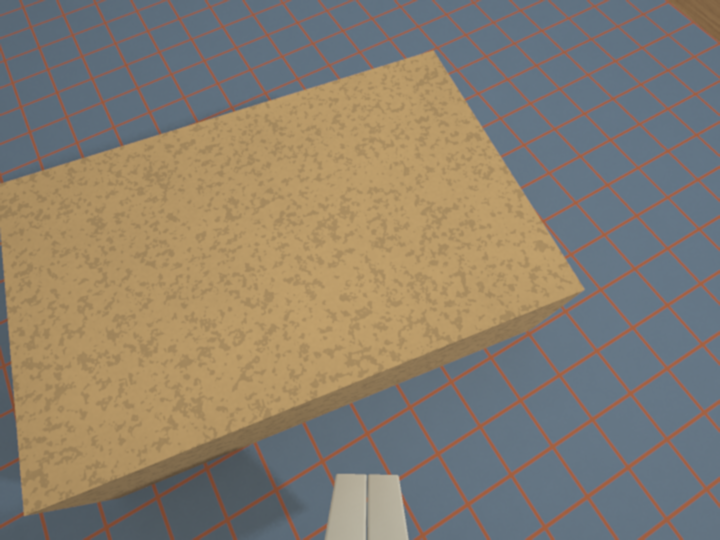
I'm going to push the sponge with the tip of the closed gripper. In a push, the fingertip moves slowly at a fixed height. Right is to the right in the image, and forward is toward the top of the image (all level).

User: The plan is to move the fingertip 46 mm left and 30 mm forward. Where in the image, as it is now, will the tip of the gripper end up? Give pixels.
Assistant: [159, 349]

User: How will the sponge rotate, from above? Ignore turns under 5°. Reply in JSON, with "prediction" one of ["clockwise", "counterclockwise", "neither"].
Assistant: {"prediction": "clockwise"}

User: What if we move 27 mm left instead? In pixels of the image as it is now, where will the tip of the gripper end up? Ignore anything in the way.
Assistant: [229, 503]

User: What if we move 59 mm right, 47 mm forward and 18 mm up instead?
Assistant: [669, 240]

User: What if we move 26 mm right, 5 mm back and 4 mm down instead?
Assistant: [499, 533]

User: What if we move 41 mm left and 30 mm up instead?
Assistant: [55, 528]

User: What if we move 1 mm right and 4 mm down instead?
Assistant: [371, 503]
